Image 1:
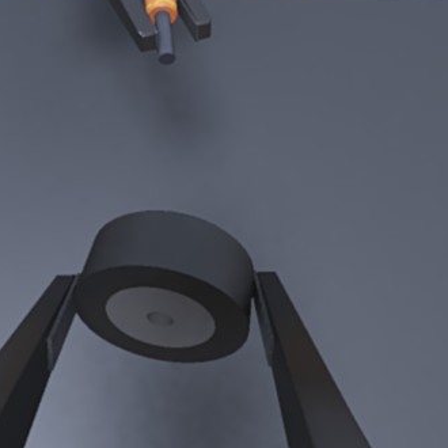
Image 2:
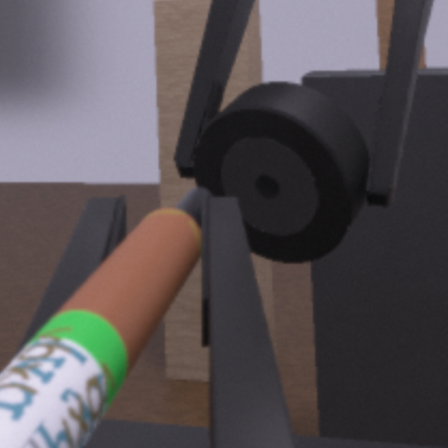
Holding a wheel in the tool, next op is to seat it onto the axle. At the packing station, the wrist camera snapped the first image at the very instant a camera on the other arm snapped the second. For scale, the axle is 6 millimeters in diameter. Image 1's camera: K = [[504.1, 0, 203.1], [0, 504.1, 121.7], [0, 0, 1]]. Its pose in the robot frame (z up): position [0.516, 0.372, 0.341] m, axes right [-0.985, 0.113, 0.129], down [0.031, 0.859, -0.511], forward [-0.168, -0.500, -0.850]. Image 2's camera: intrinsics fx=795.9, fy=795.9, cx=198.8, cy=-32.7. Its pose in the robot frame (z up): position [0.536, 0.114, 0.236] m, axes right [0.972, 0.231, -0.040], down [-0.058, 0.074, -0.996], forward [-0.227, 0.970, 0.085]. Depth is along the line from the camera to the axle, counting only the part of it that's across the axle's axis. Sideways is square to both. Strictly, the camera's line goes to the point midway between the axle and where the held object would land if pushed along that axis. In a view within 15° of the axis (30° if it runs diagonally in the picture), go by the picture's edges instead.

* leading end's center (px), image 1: [173, 262]
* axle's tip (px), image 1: [167, 58]
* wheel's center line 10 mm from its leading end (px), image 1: [165, 293]
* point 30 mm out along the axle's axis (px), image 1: [175, 131]
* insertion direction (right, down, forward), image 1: [-0.12, -0.81, 0.57]
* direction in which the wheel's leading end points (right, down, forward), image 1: [0.15, -0.63, 0.76]
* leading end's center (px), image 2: [267, 187]
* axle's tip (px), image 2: [199, 202]
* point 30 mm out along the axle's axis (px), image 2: [229, 163]
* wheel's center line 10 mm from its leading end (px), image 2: [282, 169]
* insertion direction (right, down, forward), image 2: [-0.23, 0.01, -0.97]
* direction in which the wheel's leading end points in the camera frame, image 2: [-0.48, 0.26, -0.84]
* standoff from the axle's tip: 66 mm
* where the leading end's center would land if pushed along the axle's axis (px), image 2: [218, 283]
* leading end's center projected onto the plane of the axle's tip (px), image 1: [157, 88]
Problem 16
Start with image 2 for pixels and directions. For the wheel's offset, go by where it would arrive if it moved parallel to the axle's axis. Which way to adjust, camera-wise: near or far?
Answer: Near.
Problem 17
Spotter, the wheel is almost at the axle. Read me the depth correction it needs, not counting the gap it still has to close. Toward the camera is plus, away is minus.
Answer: +11 mm
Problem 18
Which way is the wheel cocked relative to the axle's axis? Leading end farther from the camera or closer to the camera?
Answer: farther
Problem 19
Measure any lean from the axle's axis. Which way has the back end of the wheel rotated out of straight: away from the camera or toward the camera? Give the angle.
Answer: Toward the camera, 20.9°
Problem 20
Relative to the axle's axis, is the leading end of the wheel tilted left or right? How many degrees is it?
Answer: 6.5° left
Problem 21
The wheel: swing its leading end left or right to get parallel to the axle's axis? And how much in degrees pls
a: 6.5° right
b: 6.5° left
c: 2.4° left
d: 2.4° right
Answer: a
